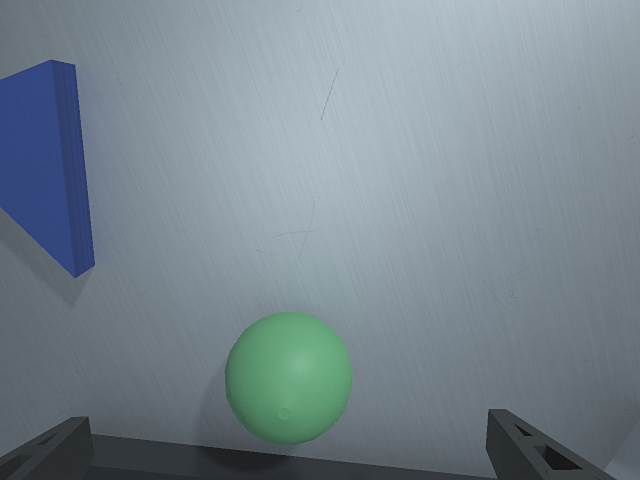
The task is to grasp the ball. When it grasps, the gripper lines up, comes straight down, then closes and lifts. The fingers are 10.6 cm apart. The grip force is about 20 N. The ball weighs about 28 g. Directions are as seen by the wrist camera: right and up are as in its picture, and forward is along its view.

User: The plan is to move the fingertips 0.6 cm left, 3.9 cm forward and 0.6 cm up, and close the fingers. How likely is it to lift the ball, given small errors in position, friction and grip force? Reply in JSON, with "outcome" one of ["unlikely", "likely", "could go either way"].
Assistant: {"outcome": "likely"}

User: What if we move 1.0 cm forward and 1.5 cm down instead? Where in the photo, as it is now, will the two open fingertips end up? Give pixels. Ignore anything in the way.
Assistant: [108, 474] and [474, 467]

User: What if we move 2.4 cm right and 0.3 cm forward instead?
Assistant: [182, 432] and [569, 425]

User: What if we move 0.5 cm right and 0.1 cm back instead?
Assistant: [107, 437] and [505, 430]

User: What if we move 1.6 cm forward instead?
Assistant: [116, 415] and [468, 408]
